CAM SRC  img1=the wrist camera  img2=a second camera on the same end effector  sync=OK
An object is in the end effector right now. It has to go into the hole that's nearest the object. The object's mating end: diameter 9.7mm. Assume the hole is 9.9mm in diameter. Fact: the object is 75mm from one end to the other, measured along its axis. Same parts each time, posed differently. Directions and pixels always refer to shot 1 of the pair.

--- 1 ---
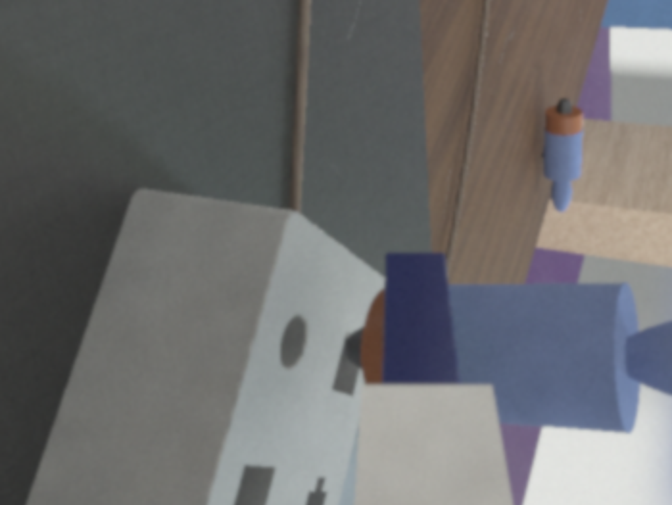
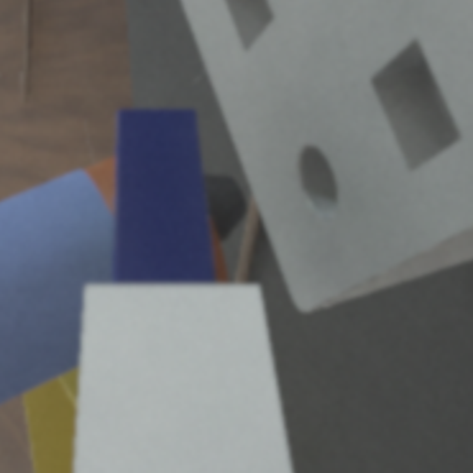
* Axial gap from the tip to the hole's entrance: 11.3 mm

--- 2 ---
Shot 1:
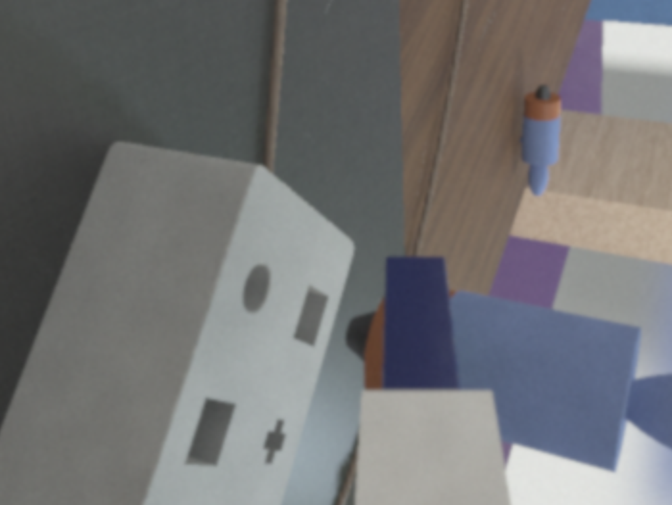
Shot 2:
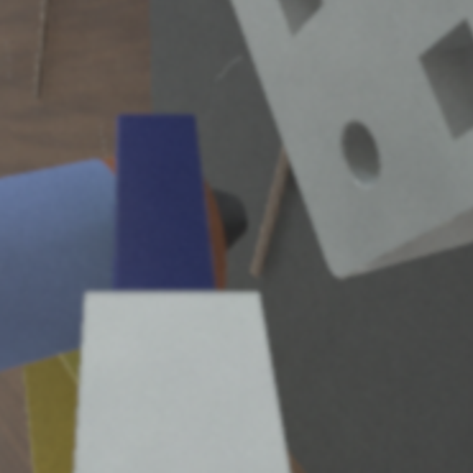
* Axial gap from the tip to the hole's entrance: 24.2 mm

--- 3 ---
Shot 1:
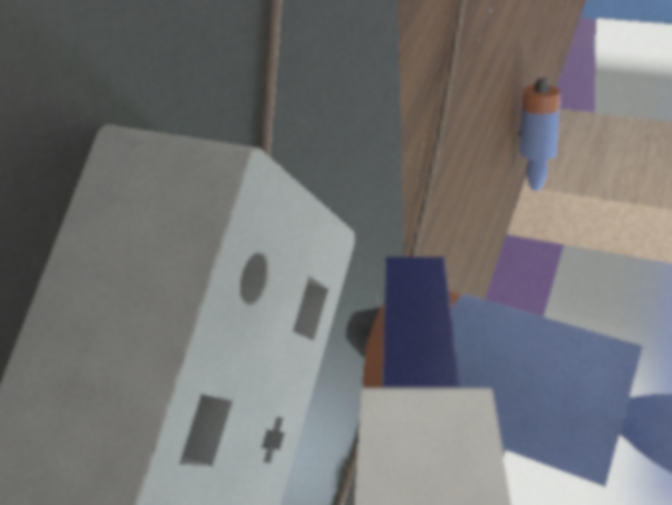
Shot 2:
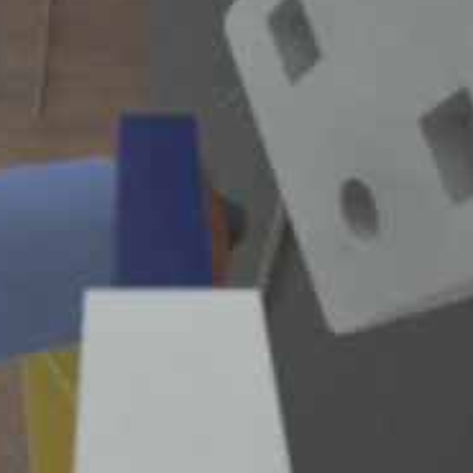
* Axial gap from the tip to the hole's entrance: 20.8 mm

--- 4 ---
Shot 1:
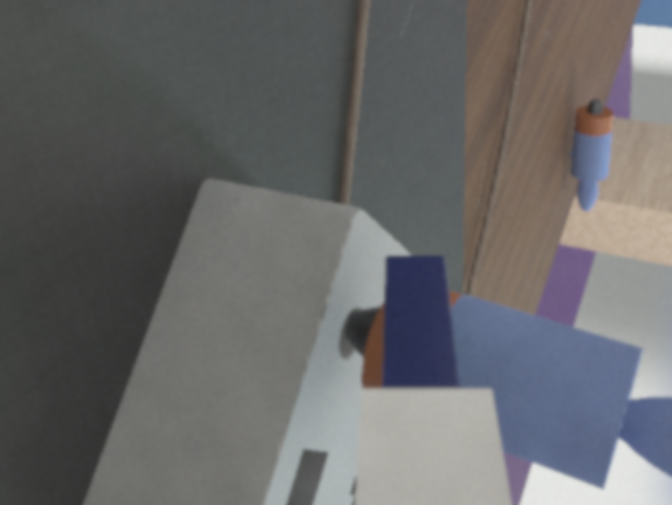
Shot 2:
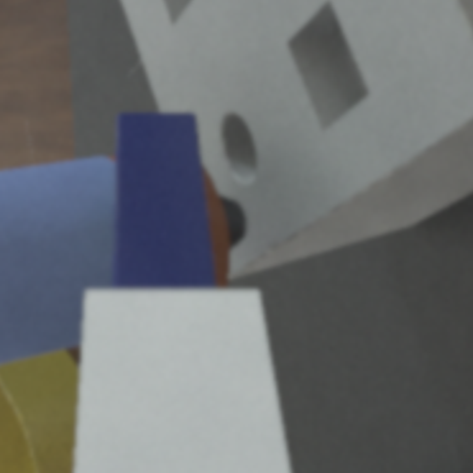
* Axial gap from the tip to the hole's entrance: 3.8 mm
